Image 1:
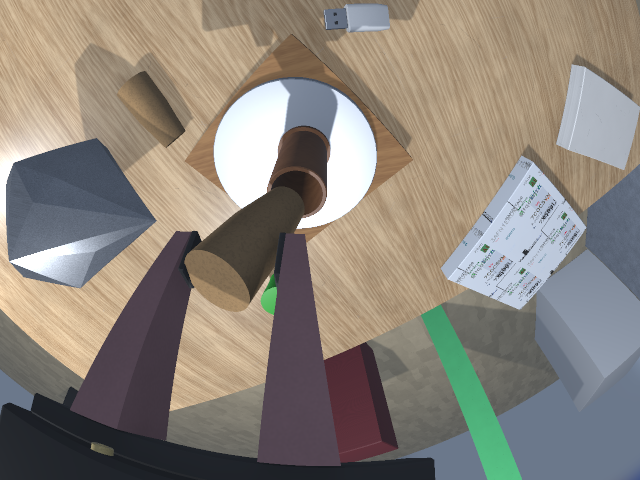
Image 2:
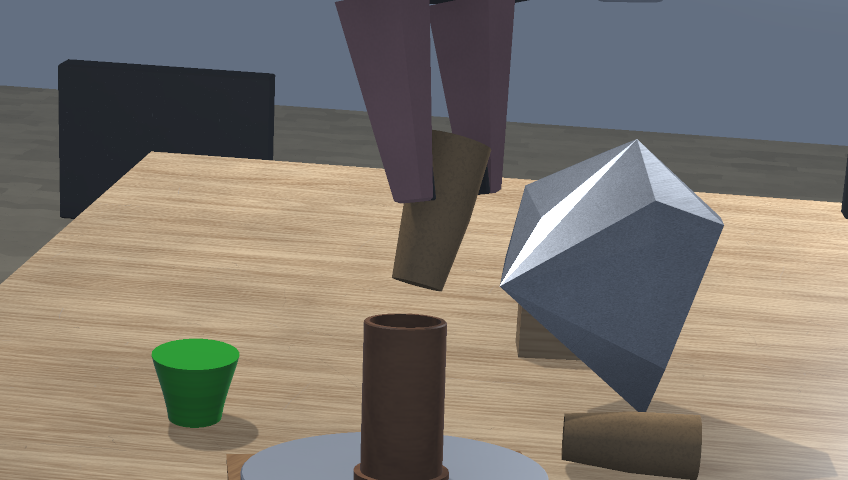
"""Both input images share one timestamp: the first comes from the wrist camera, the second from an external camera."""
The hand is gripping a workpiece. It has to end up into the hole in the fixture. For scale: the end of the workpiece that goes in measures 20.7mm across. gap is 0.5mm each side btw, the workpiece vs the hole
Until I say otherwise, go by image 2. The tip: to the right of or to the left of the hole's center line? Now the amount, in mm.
Right, 3 mm
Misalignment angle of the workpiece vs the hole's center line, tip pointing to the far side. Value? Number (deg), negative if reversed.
-13.5
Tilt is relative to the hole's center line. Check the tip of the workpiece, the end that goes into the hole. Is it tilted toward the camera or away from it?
Toward the camera
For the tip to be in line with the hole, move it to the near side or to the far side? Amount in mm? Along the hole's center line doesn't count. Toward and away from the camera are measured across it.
Near side, 2 mm
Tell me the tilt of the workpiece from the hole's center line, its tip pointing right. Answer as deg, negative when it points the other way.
-13.7
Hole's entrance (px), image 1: (296,194)
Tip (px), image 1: (285,205)
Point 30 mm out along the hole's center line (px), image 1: (289,239)
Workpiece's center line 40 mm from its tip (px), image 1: (226,270)
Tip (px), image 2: (416,284)
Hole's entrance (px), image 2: (405,320)
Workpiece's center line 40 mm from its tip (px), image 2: (451,157)
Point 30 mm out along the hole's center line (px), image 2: (408,222)
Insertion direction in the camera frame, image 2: [-0.03, 0.99, 0.14]
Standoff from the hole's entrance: 11 mm
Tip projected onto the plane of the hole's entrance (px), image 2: (415,320)
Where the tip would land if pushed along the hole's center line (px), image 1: (288,191)
